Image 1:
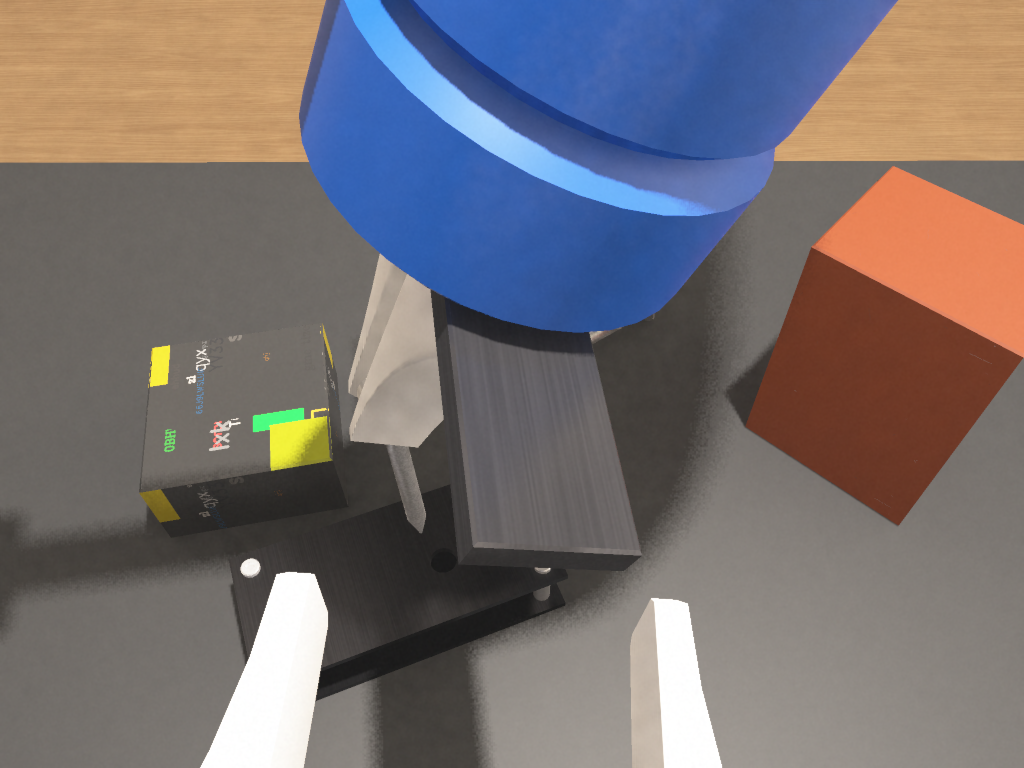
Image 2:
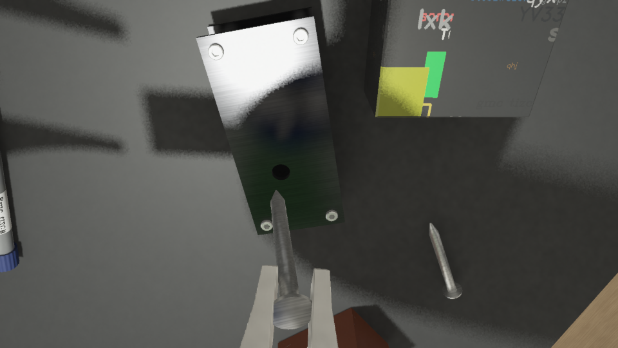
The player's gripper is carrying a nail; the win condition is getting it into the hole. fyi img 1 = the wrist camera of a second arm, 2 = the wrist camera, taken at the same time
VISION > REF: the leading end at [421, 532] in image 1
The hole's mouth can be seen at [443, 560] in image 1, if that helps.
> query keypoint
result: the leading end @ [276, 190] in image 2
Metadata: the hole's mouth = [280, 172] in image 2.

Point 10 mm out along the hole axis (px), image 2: [280, 185]
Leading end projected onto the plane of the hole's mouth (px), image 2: [278, 162]

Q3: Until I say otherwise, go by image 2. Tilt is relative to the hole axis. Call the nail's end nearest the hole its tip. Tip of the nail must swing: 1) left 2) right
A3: 2
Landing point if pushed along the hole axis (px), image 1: [427, 565]
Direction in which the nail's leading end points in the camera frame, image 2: [-0.14, -0.48, 0.86]
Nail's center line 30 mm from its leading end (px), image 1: [401, 462]

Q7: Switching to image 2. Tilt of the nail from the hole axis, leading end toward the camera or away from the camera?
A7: Away

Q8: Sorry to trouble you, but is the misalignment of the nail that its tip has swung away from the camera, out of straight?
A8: Yes
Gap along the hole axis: 20.5 mm

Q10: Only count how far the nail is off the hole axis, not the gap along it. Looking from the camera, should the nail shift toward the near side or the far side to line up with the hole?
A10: Far side
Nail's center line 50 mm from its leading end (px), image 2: [289, 295]
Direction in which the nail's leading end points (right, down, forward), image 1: [0.08, 0.69, 0.72]
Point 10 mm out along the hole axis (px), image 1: [440, 544]
